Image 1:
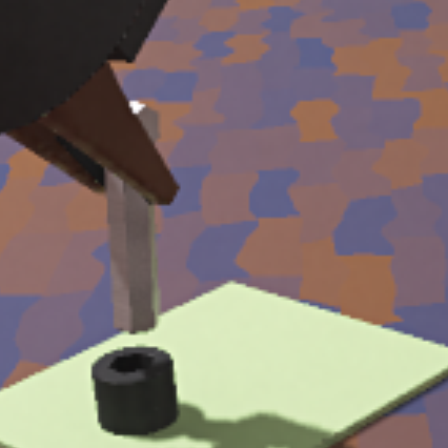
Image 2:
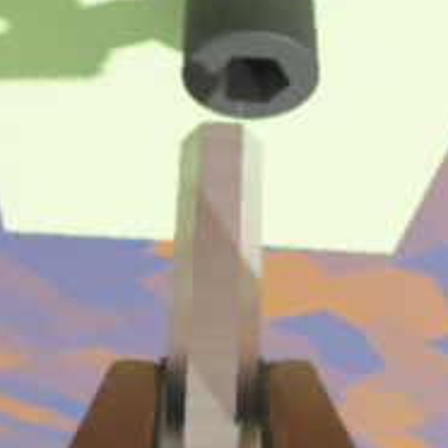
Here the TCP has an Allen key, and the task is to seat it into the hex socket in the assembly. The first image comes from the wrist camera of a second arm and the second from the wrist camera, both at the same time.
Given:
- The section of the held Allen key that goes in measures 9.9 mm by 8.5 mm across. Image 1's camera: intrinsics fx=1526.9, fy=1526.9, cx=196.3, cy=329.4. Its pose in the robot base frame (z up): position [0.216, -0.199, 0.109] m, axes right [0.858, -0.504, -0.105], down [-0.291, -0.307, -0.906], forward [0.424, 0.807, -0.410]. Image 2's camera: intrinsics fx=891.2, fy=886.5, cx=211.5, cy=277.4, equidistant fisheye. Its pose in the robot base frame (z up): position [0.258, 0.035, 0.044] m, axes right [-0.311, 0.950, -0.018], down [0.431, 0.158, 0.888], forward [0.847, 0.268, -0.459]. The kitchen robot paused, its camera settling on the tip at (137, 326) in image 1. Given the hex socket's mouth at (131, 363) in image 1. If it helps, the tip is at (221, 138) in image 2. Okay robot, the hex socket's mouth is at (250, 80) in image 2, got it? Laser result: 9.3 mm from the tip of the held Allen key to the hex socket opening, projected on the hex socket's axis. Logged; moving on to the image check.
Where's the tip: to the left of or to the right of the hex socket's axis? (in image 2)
Left
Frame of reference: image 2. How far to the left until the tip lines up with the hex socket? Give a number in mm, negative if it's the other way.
-4
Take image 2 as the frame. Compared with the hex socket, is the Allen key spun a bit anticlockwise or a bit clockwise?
anticlockwise
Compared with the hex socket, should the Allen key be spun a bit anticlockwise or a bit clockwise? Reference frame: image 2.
clockwise
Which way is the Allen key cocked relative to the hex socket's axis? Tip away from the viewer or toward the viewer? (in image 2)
Toward
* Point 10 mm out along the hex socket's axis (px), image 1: (125, 319)
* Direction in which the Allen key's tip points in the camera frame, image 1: [0.04, 0.93, 0.37]
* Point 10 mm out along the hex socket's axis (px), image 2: (251, 144)
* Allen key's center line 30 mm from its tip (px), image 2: (212, 383)
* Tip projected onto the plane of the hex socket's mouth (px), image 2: (222, 78)
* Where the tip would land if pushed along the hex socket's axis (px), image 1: (142, 367)
